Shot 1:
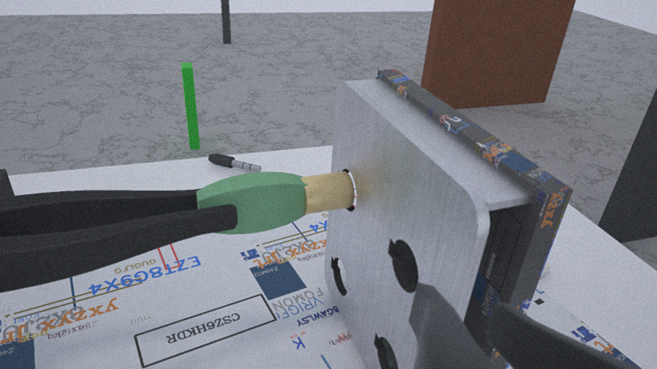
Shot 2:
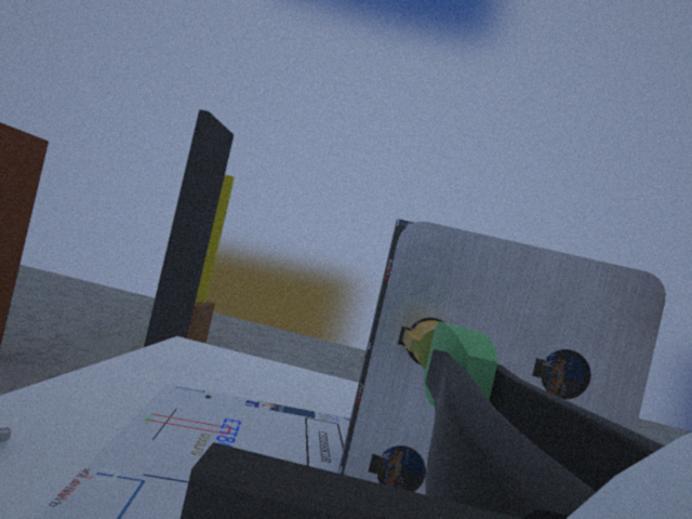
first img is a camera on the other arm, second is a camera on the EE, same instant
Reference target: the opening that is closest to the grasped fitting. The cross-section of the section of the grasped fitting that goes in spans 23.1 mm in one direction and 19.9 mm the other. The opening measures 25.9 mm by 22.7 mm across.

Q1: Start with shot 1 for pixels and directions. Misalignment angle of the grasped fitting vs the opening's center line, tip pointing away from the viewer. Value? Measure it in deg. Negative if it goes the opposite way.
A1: 0.2
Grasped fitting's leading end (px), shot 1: (347, 189)
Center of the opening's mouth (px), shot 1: (347, 190)
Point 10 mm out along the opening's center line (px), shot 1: (330, 192)
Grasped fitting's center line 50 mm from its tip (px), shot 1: (256, 202)
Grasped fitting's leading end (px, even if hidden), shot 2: (430, 341)
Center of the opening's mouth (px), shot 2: (430, 342)
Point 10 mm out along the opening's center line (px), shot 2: (434, 346)
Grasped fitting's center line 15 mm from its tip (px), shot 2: (436, 347)
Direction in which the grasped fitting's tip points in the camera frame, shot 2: [0.03, 0.02, 1.00]
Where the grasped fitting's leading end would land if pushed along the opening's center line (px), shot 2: (430, 341)
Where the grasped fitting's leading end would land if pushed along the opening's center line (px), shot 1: (347, 189)

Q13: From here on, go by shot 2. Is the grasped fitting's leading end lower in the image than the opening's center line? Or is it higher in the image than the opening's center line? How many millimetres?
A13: Higher, 0.6 mm
